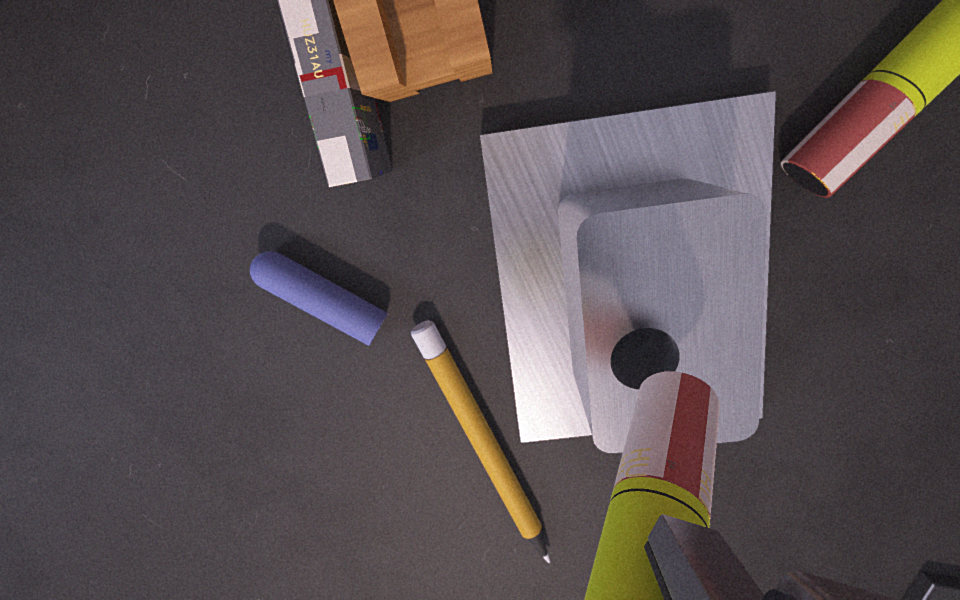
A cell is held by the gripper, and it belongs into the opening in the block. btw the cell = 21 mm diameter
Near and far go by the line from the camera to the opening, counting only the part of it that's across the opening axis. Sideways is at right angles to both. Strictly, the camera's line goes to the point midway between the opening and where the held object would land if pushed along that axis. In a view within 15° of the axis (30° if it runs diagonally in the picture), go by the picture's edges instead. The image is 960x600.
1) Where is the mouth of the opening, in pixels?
(644, 359)

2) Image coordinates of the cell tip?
(678, 399)

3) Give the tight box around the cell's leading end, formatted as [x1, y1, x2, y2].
[639, 370, 719, 426]

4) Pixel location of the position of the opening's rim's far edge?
(661, 384)

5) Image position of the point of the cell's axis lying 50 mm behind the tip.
(648, 569)

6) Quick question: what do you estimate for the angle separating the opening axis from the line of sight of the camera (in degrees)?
30 degrees

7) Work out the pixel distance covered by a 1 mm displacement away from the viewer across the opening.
2.9

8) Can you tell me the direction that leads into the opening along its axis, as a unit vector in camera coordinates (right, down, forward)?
[0.04, -0.31, 0.95]

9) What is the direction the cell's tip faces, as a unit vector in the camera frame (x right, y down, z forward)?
[0.41, -0.54, 0.73]

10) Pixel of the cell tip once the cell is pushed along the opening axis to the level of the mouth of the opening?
(656, 367)

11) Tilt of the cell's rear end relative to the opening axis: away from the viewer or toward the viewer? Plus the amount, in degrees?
Away, 1 degree

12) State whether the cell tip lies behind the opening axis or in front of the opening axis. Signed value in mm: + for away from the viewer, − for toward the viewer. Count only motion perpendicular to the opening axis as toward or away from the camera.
4.5

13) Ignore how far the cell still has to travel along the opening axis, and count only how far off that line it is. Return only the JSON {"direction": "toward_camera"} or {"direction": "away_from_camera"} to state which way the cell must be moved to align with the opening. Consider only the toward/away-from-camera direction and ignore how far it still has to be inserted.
{"direction": "toward_camera"}

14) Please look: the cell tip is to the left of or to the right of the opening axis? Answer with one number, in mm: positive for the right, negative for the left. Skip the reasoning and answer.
1.8

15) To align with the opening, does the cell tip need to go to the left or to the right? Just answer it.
Left

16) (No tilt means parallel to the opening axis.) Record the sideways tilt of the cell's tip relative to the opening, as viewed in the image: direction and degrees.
Right, 29°

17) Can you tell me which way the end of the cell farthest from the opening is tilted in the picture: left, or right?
Left
